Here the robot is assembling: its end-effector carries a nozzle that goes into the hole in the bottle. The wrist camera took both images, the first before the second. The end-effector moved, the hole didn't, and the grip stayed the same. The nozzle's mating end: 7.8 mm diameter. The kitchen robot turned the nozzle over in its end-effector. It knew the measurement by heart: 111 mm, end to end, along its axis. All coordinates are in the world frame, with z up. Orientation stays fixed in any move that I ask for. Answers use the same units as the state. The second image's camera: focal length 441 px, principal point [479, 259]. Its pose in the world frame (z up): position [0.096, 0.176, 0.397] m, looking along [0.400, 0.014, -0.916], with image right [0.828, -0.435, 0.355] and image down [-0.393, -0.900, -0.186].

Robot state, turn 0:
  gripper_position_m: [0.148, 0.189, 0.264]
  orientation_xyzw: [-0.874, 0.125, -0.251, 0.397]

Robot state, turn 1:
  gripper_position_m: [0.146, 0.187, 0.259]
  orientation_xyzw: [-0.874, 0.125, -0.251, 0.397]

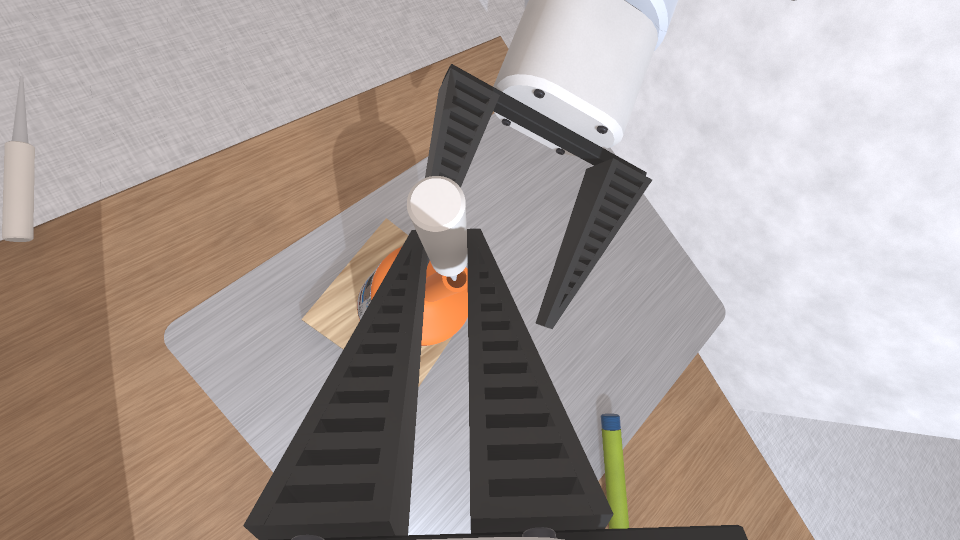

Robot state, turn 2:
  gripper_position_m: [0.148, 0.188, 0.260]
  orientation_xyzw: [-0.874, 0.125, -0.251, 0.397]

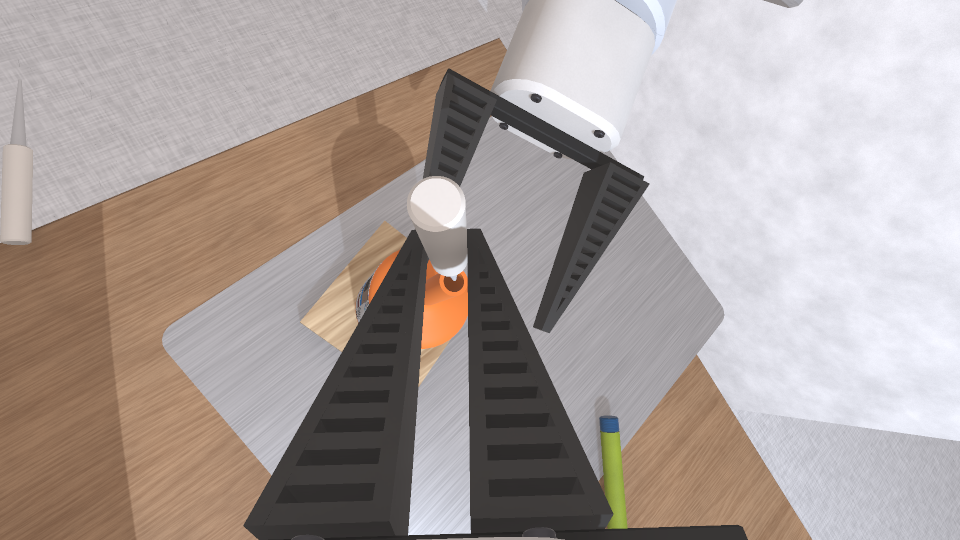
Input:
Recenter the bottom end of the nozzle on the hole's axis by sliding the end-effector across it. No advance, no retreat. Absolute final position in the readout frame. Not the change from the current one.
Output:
[0.148, 0.187, 0.260]
